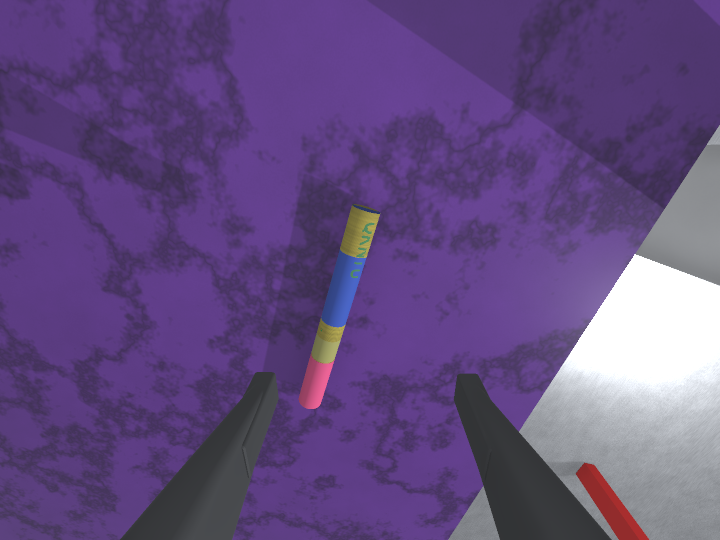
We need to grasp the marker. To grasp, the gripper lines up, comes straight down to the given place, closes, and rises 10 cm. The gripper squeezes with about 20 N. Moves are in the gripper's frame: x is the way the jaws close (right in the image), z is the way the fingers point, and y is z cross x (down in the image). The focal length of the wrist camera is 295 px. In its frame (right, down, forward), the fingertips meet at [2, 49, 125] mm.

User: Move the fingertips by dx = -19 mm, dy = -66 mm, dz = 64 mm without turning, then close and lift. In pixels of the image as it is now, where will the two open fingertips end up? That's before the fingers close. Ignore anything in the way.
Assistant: [262, 204] and [399, 203]

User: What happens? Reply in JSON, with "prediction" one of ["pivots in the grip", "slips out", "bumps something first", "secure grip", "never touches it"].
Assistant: {"prediction": "secure grip"}

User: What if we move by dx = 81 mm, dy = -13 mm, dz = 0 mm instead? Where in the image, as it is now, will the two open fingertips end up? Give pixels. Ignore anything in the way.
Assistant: [472, 362] and [661, 363]

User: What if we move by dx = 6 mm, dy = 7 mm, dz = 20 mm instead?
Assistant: [302, 367] and [455, 368]

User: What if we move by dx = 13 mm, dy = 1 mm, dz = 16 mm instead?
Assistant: [314, 363] and [472, 364]

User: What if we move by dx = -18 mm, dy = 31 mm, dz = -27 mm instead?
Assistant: [218, 502] and [416, 506]

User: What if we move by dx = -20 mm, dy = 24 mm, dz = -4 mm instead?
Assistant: [237, 434] and [406, 436]

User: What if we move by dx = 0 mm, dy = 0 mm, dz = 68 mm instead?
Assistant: [307, 308] and [424, 308]

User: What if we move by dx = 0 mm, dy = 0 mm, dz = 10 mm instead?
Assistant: [283, 370] and [448, 371]

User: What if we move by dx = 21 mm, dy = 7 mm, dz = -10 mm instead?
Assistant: [325, 417] and [514, 419]
